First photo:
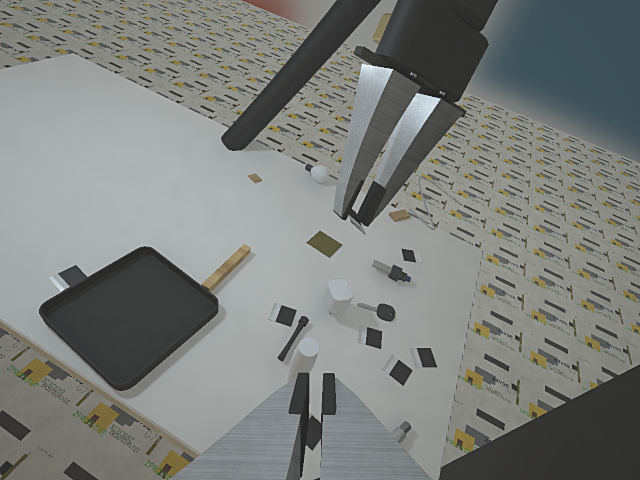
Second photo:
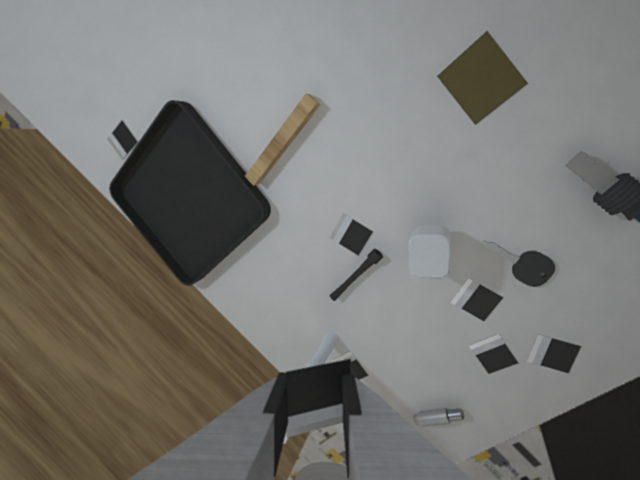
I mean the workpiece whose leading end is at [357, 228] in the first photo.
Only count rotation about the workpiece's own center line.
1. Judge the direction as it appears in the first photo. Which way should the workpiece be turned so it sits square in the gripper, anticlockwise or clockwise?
anticlockwise

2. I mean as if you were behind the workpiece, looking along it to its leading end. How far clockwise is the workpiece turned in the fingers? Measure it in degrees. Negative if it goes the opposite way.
-21

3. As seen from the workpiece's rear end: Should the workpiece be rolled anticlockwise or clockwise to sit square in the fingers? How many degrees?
clockwise, 21 degrees

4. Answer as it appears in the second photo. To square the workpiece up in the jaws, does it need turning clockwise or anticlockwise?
clockwise
